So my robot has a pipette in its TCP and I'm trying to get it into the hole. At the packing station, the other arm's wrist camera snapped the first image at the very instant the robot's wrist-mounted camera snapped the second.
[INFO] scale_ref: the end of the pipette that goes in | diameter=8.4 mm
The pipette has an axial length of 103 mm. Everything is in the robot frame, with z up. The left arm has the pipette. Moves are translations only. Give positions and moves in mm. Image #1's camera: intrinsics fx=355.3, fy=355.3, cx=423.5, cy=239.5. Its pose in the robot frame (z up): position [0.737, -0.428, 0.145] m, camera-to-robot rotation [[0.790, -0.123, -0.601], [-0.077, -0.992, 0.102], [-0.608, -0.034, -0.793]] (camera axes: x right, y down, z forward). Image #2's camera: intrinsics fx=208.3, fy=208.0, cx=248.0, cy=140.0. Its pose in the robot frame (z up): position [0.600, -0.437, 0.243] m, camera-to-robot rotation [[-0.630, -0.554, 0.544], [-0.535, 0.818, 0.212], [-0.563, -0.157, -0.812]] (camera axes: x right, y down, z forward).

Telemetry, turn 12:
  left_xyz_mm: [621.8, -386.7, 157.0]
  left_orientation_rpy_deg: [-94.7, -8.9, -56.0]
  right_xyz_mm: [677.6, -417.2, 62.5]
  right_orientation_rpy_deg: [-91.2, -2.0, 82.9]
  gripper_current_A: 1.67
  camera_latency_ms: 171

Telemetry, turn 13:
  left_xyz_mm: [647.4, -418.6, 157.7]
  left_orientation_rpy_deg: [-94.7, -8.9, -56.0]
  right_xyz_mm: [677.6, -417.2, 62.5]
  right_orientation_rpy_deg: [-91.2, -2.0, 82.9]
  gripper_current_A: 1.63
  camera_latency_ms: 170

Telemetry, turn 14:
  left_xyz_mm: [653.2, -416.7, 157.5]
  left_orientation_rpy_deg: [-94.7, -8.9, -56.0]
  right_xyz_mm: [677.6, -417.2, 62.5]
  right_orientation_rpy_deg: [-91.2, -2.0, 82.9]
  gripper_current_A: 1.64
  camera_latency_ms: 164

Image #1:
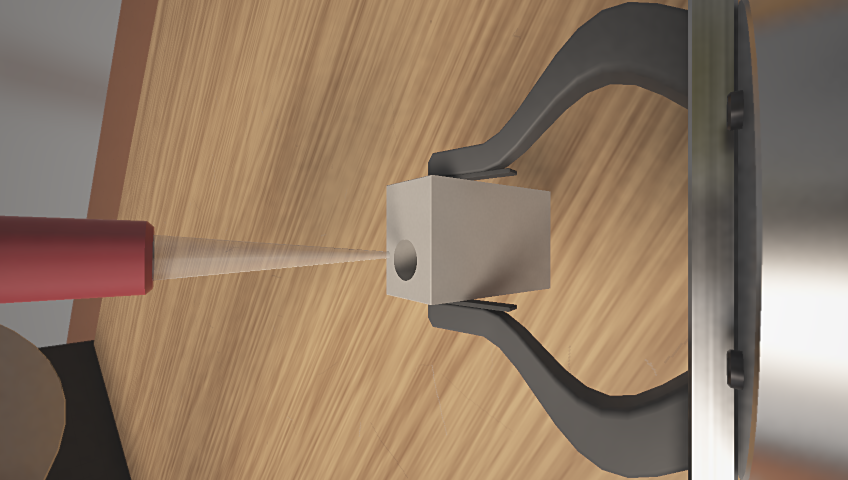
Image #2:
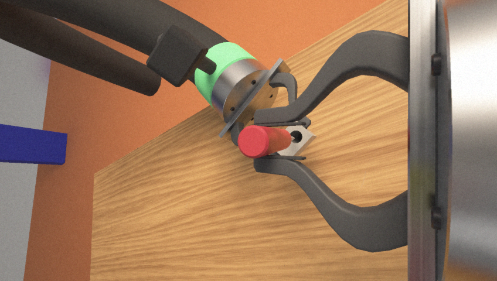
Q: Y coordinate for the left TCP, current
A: -416.7 mm
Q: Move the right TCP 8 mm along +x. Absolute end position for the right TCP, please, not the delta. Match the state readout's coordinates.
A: [685.6, -417.2, 62.5]
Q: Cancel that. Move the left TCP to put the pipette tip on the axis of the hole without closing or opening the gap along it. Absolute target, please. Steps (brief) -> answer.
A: Now at [653.2, -416.7, 157.5]
Move by [0.0, -1.5, 0.0]
x: 653.2 + 0.0 = 653.2
y: -416.7 - 1.5 = -418.2
z: 157.5 + 0.0 = 157.5
Answer: [653.2, -418.2, 157.5]
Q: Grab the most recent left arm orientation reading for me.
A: [-94.7, -8.9, -56.0]
